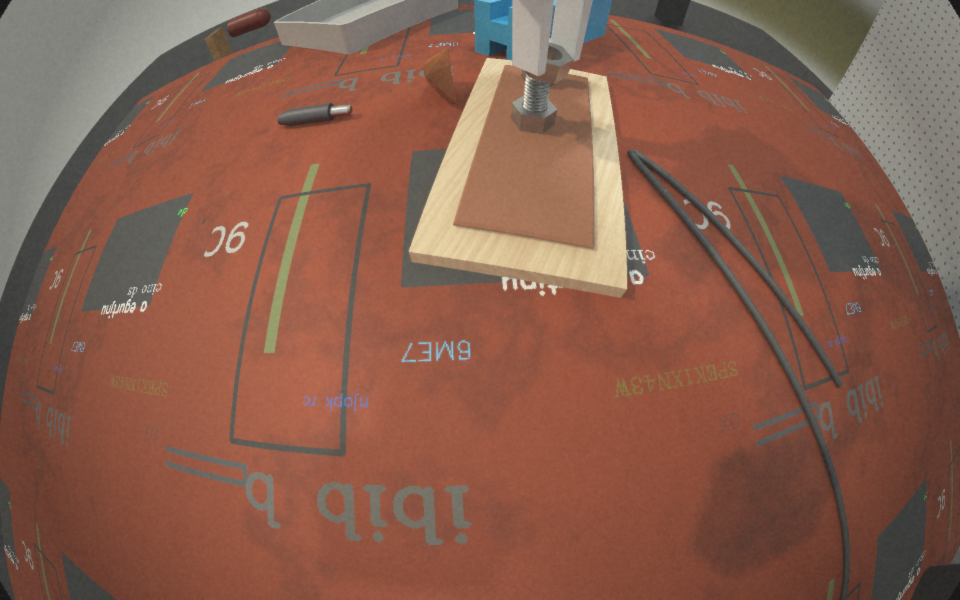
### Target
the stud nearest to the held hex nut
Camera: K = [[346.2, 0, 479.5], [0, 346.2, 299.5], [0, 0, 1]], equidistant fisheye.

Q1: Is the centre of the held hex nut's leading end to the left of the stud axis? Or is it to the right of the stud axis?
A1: Right
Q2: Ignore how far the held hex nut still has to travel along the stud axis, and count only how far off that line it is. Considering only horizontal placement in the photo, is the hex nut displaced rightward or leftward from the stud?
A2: It's displaced rightward.
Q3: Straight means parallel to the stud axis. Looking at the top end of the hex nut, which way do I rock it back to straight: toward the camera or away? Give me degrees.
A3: Away from the camera, 7°
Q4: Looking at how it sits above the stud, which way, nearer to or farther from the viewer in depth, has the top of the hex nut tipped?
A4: Toward the viewer
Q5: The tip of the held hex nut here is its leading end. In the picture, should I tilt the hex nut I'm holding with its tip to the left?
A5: No
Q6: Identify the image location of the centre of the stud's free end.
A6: [538, 74]
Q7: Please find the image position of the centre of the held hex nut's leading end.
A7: [543, 69]
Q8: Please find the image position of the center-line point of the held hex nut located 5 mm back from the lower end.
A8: [546, 59]
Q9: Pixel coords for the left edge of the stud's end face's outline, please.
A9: [526, 73]
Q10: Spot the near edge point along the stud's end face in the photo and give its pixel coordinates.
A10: [537, 80]
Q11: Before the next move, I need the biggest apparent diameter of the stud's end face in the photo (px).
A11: 25 px
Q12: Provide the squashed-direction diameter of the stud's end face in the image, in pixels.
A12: 11 px
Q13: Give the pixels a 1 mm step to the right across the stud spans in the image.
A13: 2.7
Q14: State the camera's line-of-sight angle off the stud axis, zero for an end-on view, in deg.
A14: 63 degrees
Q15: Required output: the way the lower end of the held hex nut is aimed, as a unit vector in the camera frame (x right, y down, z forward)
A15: [-0.11, 0.29, 0.95]
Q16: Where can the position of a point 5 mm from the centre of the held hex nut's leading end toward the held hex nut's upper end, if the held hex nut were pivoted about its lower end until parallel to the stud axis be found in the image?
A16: [544, 58]
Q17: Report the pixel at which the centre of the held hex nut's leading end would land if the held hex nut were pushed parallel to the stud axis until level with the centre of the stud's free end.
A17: [542, 76]
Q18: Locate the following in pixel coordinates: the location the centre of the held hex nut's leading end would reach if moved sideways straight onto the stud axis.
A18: [539, 68]
